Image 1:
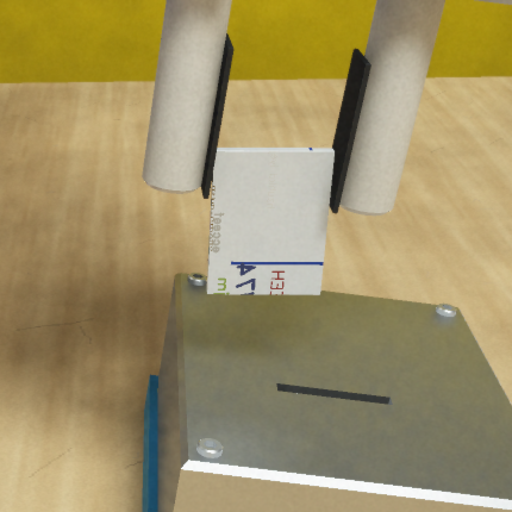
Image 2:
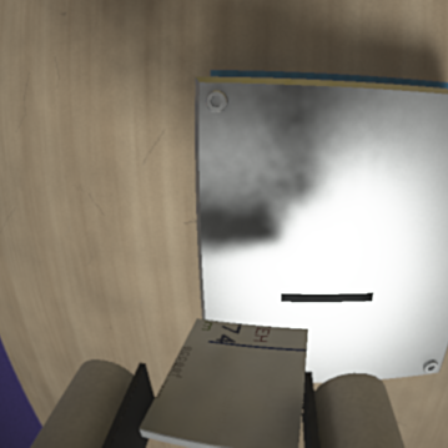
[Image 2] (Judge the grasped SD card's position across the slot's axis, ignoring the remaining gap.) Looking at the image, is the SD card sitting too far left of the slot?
Yes

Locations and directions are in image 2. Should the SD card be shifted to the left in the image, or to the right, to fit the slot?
It should be shifted to the right.

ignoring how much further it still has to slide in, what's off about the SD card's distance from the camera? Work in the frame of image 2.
it's too close

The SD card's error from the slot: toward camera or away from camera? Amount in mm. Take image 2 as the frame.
Toward camera, 6.8 mm.

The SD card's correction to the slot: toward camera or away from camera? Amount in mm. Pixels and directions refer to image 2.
Away from camera, 6.8 mm.

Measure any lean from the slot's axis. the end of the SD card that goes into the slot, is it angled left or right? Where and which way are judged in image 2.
right

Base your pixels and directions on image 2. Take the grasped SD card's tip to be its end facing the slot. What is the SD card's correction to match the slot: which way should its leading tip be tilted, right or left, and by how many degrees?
Left, 6.5 degrees

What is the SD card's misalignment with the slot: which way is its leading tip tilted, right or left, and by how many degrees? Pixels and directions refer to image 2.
Right, 6.5 degrees

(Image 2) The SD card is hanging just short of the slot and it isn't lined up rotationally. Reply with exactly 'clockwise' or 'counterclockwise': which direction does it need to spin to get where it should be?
clockwise
